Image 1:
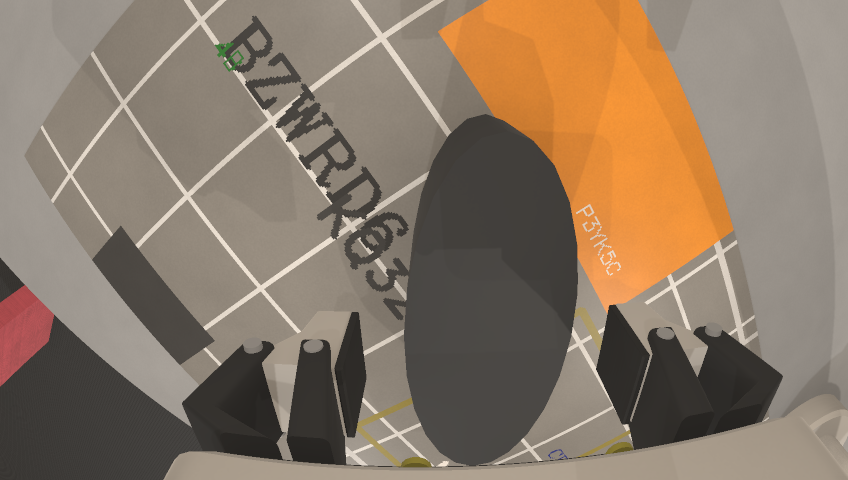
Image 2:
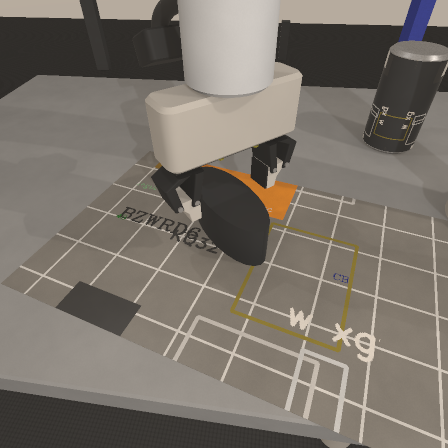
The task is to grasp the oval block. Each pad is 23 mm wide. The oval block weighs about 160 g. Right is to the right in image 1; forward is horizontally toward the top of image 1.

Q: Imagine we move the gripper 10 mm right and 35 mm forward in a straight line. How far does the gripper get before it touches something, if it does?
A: All the way
